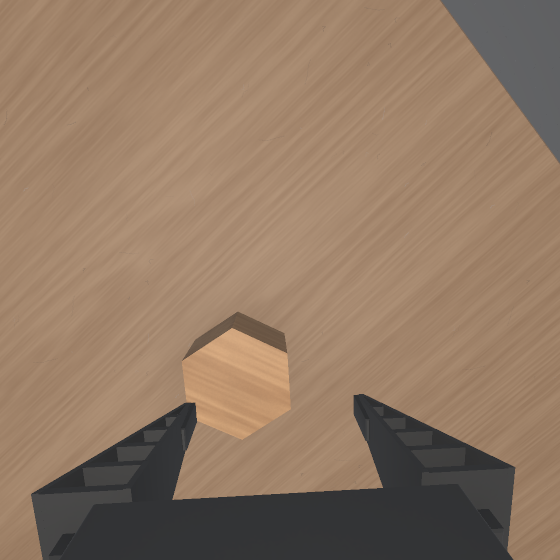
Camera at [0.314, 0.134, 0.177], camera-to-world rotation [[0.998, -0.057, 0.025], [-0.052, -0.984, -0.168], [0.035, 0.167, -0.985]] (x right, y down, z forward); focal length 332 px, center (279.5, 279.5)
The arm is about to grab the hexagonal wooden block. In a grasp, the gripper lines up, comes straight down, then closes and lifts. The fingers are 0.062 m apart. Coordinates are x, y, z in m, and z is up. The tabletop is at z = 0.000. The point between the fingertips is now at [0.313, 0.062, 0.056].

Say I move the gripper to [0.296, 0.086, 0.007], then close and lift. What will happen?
It slips out as the fingers close.

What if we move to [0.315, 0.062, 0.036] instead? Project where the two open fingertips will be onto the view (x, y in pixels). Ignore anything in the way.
[211, 387] and [347, 381]
